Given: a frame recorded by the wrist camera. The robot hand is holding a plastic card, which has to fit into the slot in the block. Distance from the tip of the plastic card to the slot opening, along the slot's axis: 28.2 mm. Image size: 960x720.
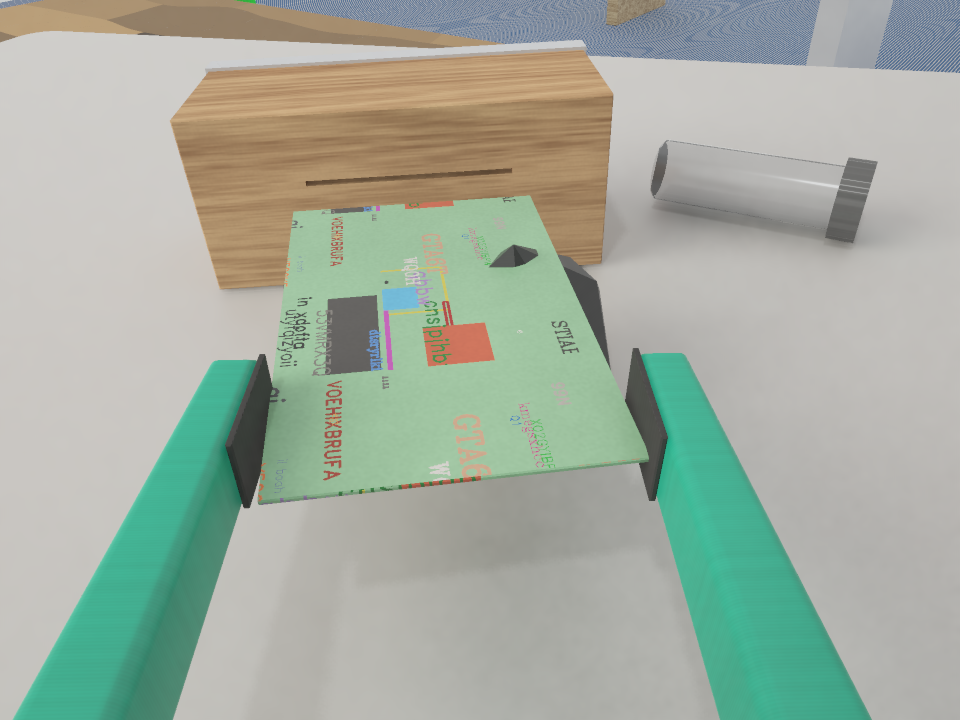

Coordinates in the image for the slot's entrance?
(409, 177)
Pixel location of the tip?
(413, 204)
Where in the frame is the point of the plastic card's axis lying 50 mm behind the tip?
(434, 330)
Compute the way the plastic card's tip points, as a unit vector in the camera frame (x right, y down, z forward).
[-0.14, -0.61, 0.78]
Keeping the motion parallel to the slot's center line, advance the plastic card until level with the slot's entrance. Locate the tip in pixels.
(414, 157)
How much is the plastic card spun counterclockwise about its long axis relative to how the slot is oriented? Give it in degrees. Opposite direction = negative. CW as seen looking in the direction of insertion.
-2
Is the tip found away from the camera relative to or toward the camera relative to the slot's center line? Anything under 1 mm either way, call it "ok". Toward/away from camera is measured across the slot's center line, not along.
toward
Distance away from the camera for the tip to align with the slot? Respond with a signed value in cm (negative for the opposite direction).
0.53
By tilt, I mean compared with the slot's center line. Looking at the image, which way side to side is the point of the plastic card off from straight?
Left
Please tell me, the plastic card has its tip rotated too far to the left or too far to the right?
Too far to the left.
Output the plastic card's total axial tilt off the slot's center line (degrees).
4°
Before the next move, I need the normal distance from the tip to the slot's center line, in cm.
0.55 cm
